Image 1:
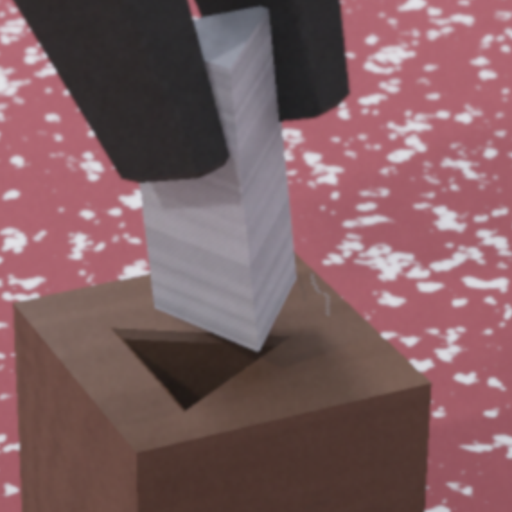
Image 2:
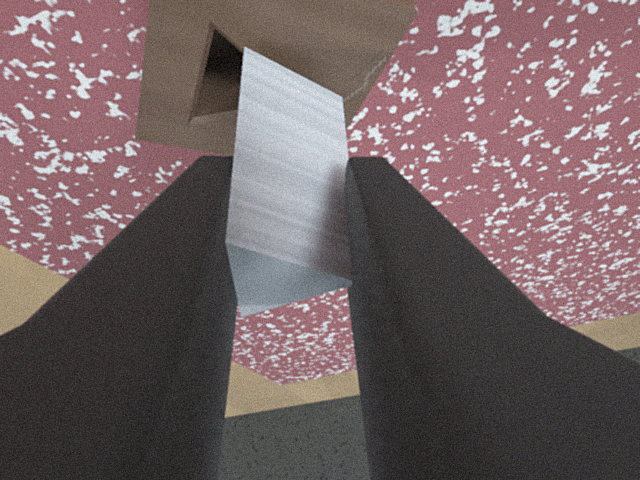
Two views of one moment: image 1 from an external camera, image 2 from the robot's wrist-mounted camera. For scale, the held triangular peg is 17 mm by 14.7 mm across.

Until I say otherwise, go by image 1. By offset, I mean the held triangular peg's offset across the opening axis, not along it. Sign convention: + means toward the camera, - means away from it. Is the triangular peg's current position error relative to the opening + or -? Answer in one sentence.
The error is -.
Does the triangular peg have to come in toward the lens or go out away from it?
in
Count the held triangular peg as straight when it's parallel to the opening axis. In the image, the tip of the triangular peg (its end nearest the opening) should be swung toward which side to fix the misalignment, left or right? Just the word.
left
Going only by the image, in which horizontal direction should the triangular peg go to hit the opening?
Leftward
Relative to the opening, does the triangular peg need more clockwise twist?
Yes.
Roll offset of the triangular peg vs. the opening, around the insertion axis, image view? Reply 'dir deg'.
ccw 19.5
